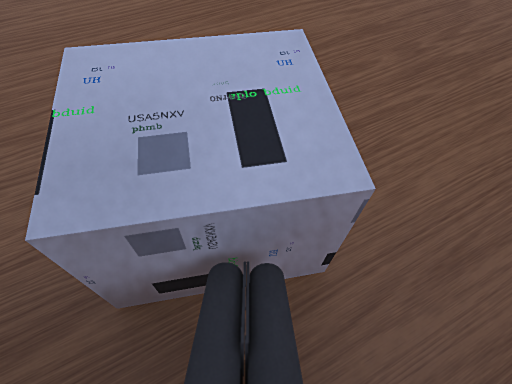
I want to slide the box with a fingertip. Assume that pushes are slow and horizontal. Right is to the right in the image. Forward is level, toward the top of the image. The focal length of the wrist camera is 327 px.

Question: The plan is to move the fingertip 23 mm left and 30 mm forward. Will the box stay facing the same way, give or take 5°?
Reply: No.

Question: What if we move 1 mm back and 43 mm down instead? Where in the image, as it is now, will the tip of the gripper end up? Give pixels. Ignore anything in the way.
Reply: (245, 313)

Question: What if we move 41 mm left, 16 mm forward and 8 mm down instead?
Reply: (152, 252)
